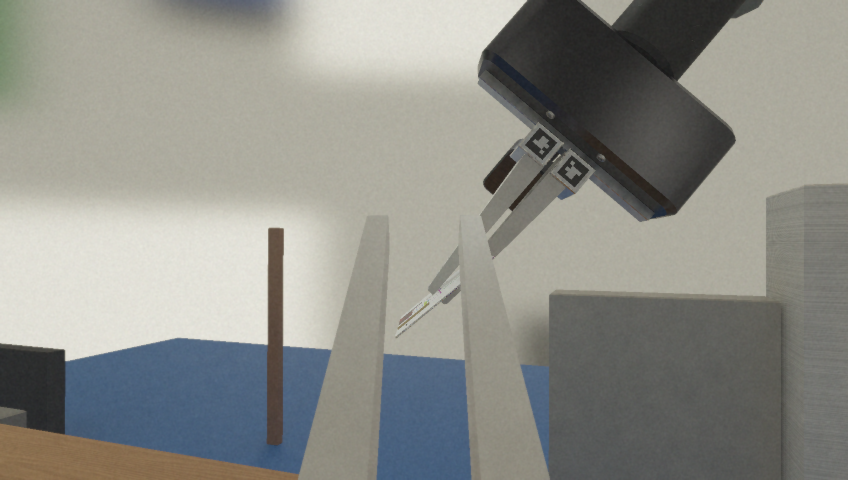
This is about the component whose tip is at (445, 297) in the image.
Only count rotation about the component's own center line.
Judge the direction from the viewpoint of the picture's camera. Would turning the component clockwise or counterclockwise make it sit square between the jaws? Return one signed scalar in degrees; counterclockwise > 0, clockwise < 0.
10
